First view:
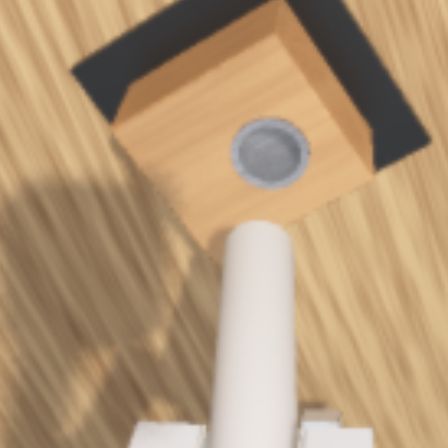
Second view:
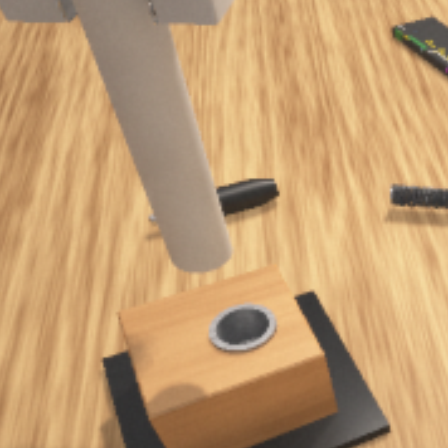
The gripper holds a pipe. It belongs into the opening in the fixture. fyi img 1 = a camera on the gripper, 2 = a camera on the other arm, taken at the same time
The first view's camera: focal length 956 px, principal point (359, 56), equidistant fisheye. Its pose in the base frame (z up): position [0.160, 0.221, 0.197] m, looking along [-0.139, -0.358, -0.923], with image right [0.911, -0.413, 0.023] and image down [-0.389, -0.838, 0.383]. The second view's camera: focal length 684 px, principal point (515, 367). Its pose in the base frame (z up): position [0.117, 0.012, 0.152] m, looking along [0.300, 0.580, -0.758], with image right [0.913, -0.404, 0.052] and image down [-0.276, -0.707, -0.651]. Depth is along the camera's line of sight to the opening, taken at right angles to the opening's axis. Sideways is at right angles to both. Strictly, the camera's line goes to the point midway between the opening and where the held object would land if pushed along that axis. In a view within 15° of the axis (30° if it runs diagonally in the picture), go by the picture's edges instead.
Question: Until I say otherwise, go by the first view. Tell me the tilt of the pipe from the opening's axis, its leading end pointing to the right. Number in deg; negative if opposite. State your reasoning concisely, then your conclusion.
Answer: Leading end at (258, 249)
30 mm back along its center line: (255, 361)
If it were straight, that would be at (246, 358)
The difference has a component of 9.5 px to the right
At about 6.55 px/mm, that's 9.5 / 6.55 = 1.5 mm
Its rear end leans asin(1.5 / 30) = 3° that way, so its leading end points to the left
So: -3
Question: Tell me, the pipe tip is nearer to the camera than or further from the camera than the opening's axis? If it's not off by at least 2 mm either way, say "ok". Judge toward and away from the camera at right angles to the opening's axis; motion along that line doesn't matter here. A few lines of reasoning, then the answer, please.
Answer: The first view: leading end at (258, 249), opening at (270, 154)
The second view: leading end at (202, 253), opening at (242, 326)
Let g be the gap along the axis, d the offset away from the first view's camera, and s the offset to the right in the first view
s ≈ 0.1 mm
In the first view it looks 17.0 mm out along the axis: 0.48 g + 0.88 d = 17.0
In the second view it looks 17.0 mm out along the axis: 0.73 g - 0.55 d - 0.41 s = 17.0
Solving: g = 26.9 mm, d = 4.7 mm
So: further
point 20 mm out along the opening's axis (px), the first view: (263, 207)
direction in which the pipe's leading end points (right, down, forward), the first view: [-0.07, -0.40, 0.92]
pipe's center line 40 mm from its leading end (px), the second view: (141, 70)
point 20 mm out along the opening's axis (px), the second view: (220, 264)
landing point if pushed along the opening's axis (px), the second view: (235, 339)
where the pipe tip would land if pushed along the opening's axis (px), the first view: (268, 174)
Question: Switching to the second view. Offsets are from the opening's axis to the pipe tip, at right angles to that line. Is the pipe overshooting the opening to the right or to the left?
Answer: left
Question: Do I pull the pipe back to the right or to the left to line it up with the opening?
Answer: right
